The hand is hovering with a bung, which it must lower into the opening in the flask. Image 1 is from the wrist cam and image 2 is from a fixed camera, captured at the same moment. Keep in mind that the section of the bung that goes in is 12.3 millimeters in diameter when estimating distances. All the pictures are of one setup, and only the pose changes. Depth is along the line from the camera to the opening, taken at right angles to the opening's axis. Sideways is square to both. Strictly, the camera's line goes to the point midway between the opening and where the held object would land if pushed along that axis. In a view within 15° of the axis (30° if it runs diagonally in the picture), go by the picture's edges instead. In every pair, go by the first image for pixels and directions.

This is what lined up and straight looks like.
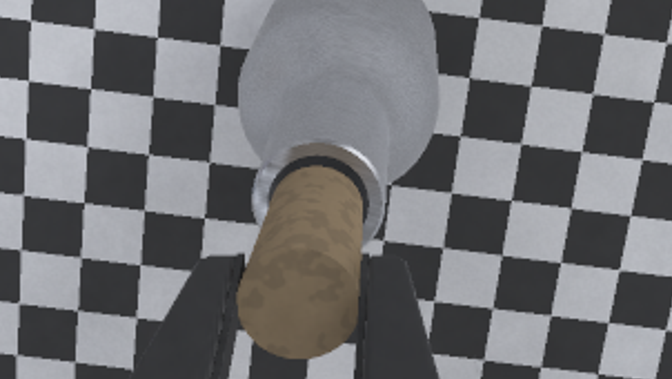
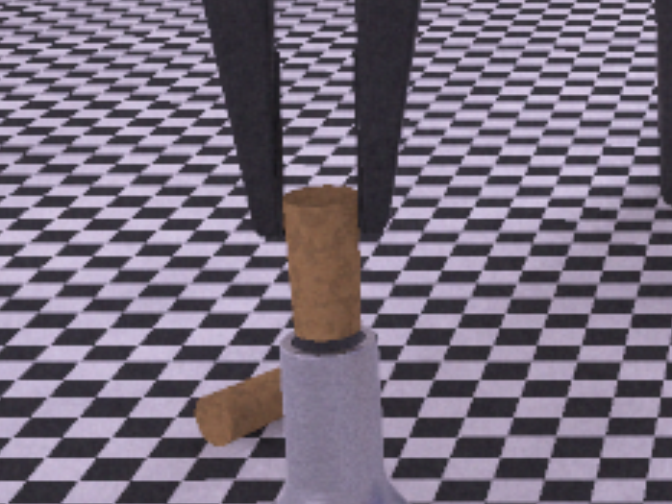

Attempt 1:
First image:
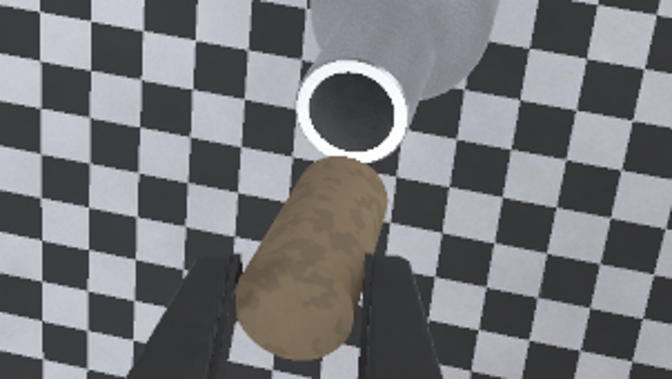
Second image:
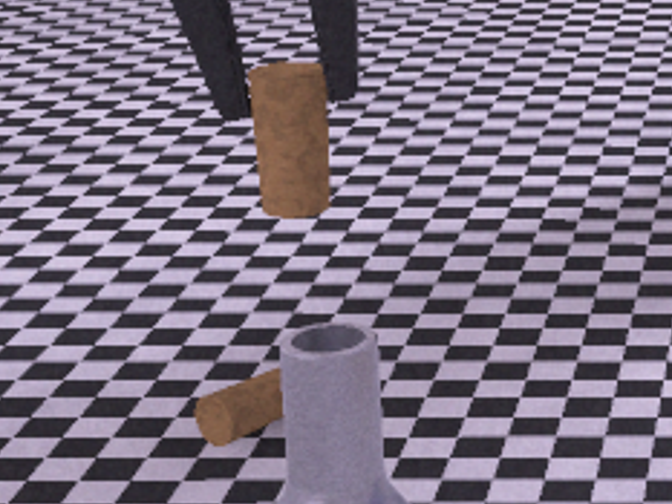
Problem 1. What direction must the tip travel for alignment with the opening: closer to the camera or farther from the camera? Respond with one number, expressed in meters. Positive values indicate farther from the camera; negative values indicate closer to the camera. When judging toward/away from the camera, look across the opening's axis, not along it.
0.0018
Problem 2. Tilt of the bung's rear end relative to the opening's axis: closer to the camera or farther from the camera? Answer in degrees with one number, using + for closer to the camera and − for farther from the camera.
1
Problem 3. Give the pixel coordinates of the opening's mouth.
[351, 112]
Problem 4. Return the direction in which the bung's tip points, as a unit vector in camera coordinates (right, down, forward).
[0.16, -0.37, 0.91]
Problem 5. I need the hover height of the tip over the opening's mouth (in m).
0.0248

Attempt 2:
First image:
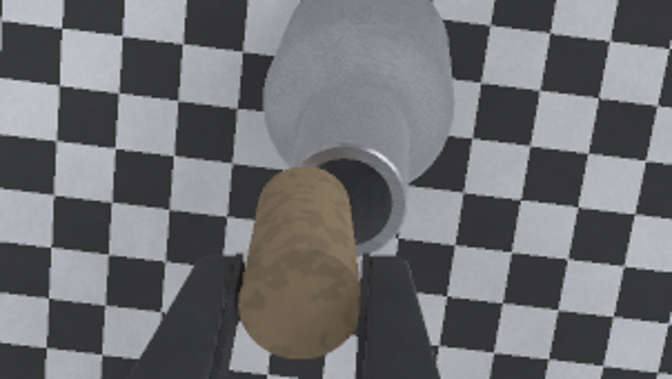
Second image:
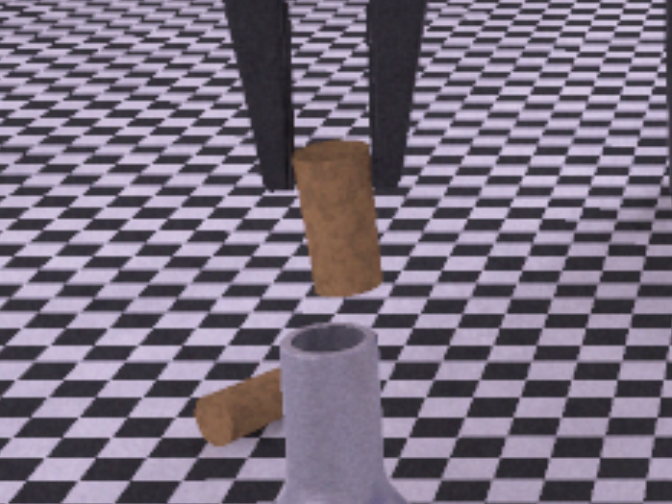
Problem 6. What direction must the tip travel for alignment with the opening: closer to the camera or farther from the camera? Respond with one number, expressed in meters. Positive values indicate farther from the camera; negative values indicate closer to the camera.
0.0033
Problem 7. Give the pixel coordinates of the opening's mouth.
[345, 202]
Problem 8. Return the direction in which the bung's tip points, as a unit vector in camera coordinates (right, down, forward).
[-0.07, -0.29, 0.95]
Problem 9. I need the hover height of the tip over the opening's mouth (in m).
0.0114

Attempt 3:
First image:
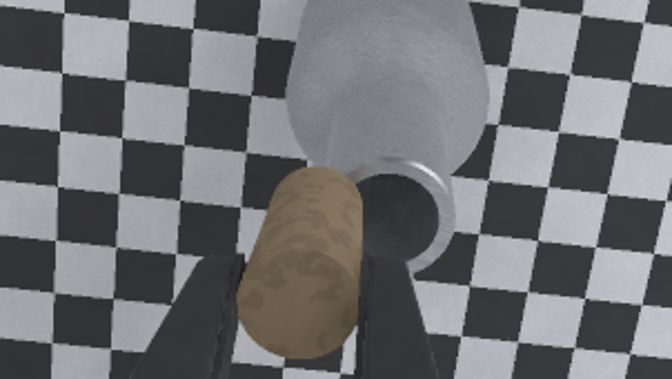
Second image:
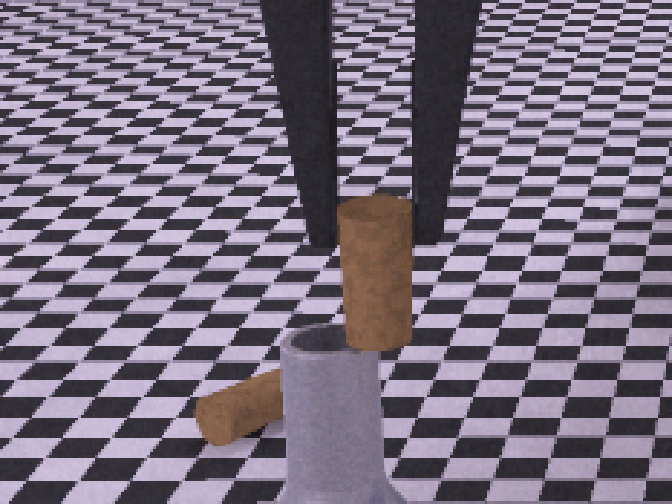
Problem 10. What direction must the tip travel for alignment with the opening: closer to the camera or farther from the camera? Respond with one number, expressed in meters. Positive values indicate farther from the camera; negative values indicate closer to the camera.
0.0012
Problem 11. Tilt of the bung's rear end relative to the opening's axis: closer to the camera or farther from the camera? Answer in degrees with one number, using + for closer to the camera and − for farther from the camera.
3
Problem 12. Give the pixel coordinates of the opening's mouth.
[388, 219]
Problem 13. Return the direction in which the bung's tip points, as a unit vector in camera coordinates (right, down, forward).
[0.00, -0.29, 0.96]
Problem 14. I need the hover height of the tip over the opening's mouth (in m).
0.0005
